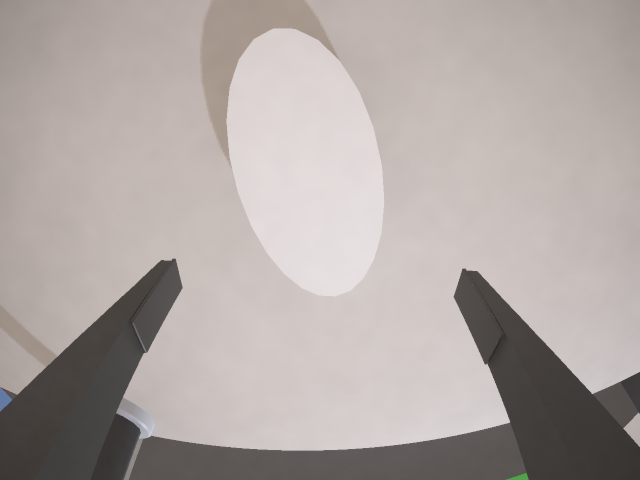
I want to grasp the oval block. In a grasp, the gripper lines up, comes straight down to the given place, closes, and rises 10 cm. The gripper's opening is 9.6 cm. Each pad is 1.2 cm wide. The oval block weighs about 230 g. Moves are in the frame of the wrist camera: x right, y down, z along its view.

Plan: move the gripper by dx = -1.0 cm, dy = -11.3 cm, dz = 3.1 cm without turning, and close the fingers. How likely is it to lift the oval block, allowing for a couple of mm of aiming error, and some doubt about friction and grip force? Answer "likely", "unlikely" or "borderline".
unlikely

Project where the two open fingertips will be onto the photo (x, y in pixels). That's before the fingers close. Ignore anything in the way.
[205, 40] and [396, 40]
